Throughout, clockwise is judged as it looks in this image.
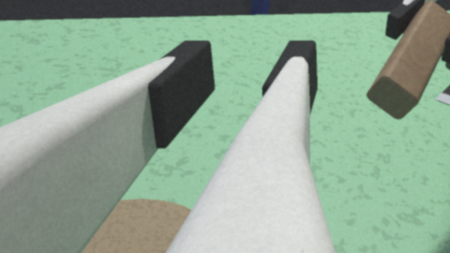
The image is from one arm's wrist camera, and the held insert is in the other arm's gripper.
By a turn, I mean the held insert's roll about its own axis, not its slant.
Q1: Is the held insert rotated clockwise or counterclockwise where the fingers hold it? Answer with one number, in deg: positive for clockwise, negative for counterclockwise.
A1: 25.3

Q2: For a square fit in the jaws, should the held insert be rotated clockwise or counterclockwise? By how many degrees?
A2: 25.3° counterclockwise
